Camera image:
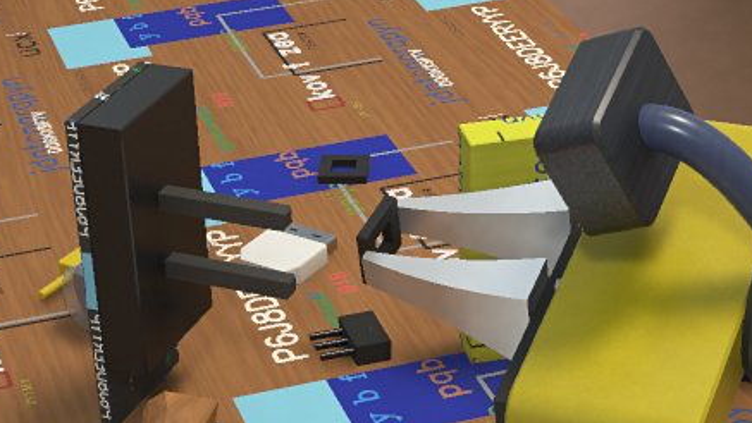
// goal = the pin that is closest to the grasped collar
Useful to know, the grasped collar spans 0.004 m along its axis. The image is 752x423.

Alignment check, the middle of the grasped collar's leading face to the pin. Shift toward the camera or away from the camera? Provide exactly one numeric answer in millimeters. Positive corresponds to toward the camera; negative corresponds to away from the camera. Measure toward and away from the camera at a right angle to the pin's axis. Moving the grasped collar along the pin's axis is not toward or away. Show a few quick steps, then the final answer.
Leading end at (374, 239), pin at (288, 218)
Gap along the axis ≈ 31.0 mm
Pushed straight on, it lands at (292, 225)
Its miss has a component of 4.3 px away from the camera
Scale that way ≈ 1.13 px/mm
Offset = 4.3 / 1.13 = 3.8 mm
Final answer: 3.8
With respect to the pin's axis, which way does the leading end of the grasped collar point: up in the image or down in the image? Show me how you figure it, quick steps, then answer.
Leading end at (374, 239)
10 mm back along its center line: (400, 246)
If it were straight, that would be at (401, 243)
The difference has a component of 2.8 px down in the image
At about 2.93 px/mm, that's 2.8 / 2.93 = 1.0 mm
Its rear end leans asin(1.0 / 10) = 6° that way, so its leading end points up in the image
Final answer: Up
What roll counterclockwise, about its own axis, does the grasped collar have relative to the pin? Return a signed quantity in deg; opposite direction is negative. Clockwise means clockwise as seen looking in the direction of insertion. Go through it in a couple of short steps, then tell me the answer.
Across its leading end, its midline runs from (358, 260) to (388, 217)
Matched to the pin, that would run from (358, 253) to (389, 224)
So it's rolled about 15° counterclockwise
Final answer: 15
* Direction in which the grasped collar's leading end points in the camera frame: [-0.87, -0.27, 0.41]
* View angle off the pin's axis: 67°
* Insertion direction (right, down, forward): [-0.90, -0.18, 0.39]
